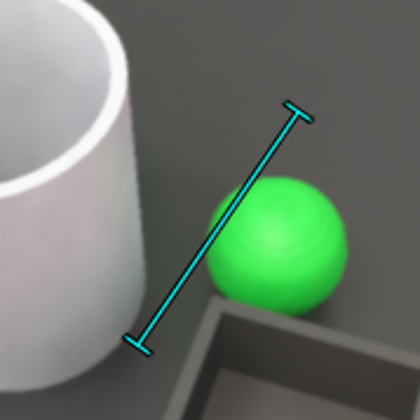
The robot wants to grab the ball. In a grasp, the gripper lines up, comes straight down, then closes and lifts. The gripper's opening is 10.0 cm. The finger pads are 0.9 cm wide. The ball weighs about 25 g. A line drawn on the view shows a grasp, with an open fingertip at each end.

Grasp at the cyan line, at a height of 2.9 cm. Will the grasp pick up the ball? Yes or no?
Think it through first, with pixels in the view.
Open fingertips: [137, 345] and [298, 111]
Way in: clear.
The fingers overlap it by 1.0 cm from their tips.
They meet a corner or a slope.
That's too steep for friction to hold.
Answer: No
